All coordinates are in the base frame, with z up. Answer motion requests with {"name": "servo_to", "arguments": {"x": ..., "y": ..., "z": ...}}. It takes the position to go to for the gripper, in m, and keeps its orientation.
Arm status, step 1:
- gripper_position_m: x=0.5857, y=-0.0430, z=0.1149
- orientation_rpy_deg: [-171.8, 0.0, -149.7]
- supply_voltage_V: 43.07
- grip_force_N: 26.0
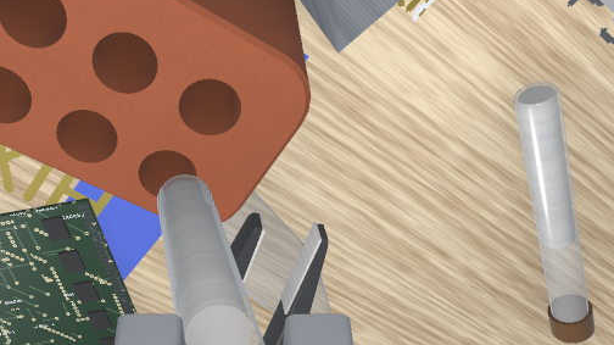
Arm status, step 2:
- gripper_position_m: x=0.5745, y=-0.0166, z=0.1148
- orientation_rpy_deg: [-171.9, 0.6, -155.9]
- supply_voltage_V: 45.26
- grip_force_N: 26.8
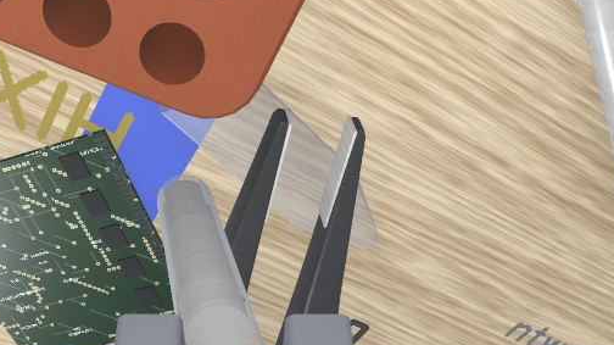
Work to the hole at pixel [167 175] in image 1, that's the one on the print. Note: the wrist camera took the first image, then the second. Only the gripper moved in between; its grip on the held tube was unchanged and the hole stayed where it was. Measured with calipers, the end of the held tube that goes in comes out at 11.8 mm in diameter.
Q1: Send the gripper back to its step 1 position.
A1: {"name": "servo_to", "arguments": {"x": 0.5857, "y": -0.0430, "z": 0.1149}}
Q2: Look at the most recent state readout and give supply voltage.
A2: 45.26 V
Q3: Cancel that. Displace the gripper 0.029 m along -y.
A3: {"name": "servo_to", "arguments": {"x": 0.5745, "y": -0.0456, "z": 0.1148}}
